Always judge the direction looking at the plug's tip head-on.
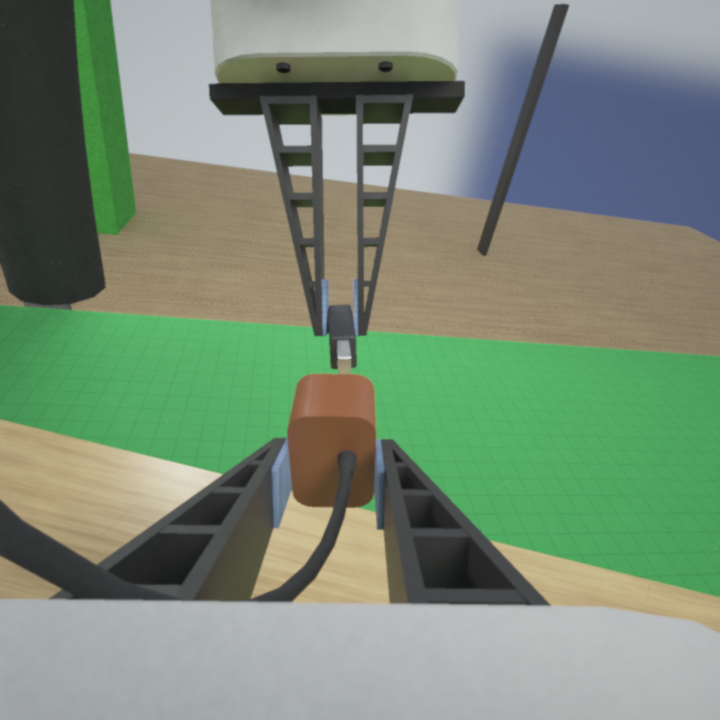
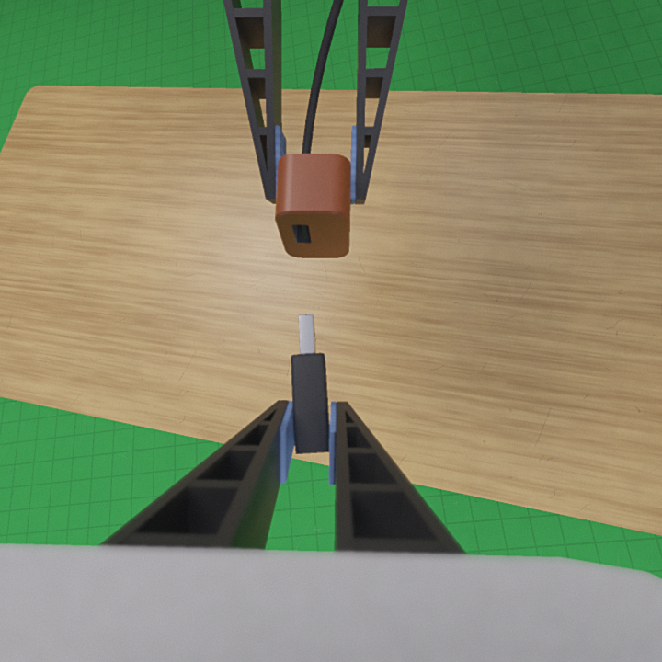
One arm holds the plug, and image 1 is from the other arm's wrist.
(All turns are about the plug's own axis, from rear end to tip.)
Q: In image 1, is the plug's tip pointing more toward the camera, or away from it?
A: Toward
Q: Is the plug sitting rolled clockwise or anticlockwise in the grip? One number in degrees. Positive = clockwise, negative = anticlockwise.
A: 0
